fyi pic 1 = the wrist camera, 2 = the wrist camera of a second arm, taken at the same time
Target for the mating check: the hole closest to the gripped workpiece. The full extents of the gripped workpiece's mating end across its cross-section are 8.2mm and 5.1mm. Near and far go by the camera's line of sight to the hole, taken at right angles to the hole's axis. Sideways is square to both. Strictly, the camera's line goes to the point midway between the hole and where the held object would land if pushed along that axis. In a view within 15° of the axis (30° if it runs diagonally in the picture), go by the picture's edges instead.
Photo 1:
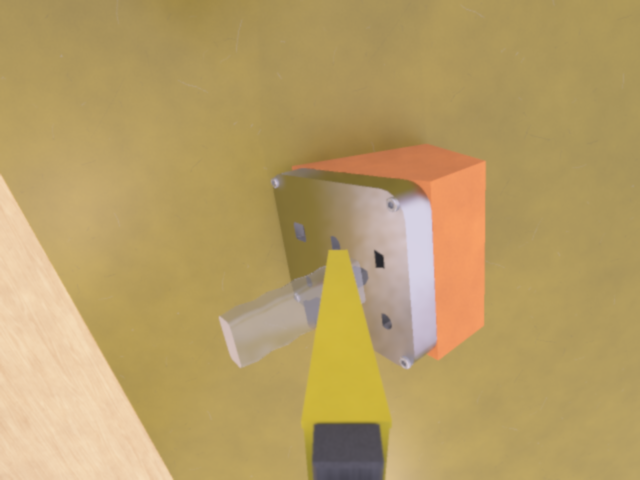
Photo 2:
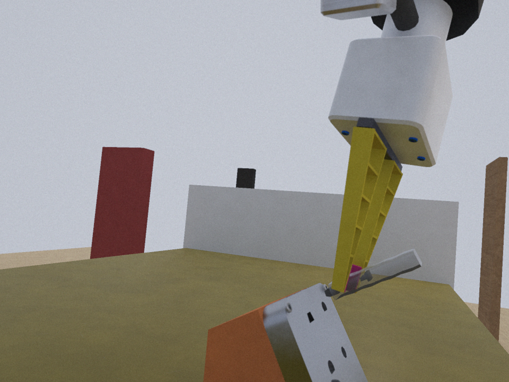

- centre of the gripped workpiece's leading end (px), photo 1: [365, 273]
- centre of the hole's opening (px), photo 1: [379, 260]
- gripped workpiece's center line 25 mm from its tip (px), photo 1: [316, 298]
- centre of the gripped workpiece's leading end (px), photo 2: [326, 293]
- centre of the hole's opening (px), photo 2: [310, 317]
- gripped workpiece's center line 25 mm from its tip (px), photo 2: [361, 279]
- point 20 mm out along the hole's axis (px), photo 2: [337, 306]
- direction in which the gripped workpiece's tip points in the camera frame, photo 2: [-0.81, 0.45, 0.37]
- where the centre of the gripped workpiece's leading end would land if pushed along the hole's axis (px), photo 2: [302, 302]
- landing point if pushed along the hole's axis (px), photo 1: [395, 258]
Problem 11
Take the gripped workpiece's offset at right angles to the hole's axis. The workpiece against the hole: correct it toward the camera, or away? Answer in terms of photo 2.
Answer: away
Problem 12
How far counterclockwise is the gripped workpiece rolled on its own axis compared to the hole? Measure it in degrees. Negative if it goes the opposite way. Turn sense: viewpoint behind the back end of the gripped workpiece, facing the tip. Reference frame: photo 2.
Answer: 3
